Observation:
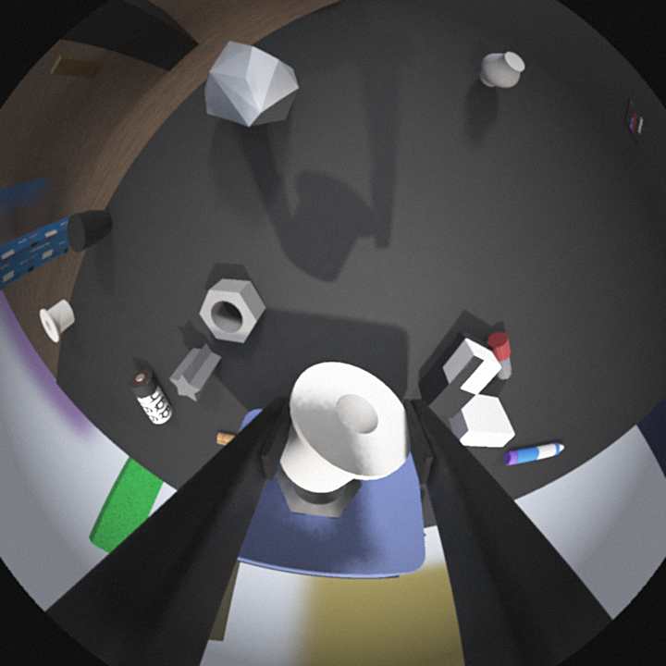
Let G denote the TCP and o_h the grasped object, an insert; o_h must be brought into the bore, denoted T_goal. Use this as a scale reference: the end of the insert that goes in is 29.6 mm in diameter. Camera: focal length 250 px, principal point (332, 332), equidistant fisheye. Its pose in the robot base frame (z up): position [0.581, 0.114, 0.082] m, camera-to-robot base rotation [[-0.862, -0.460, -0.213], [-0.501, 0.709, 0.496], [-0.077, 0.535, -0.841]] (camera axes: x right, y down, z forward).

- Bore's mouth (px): (318, 480)
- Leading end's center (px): (316, 455)
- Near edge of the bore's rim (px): (315, 504)
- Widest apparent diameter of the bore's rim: 54 px
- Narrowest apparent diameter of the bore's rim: 46 px
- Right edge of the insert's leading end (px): (351, 466)
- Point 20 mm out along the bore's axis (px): (321, 465)
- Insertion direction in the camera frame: [-0.11, 0.83, 0.54]
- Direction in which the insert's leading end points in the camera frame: [-0.43, 0.74, 0.53]
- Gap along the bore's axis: 48 mm
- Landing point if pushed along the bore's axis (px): (311, 496)

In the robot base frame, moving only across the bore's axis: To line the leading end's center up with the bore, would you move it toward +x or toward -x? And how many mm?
-x, 3 mm

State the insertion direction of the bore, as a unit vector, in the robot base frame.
[-0.40, 0.91, 0.00]

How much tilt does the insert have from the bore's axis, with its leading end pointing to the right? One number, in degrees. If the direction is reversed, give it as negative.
-19

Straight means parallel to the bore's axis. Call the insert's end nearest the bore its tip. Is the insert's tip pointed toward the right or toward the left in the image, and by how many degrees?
Toward the left, 19°

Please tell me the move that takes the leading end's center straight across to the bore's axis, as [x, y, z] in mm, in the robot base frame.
[-2.6, -1.2, -10.5]

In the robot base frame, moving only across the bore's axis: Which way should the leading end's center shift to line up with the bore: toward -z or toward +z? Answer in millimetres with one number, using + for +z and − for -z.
-10

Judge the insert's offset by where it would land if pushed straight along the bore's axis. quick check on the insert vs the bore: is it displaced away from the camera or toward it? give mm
toward the camera, 11 mm

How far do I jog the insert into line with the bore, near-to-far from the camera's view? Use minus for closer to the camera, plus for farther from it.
+11 mm
